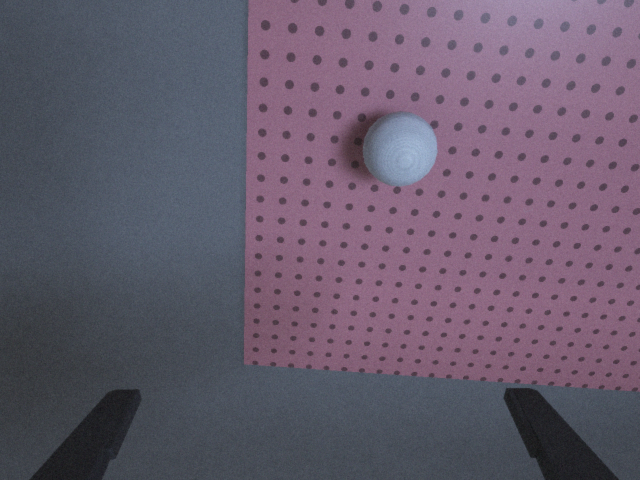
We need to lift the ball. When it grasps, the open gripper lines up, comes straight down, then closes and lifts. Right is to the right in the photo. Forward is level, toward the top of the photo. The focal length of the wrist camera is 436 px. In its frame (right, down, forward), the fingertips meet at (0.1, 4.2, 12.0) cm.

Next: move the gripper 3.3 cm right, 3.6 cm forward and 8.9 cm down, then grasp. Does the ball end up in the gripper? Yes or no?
No

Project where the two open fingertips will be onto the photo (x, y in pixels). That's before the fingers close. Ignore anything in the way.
(279, 160) and (521, 159)

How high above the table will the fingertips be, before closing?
2.7 cm
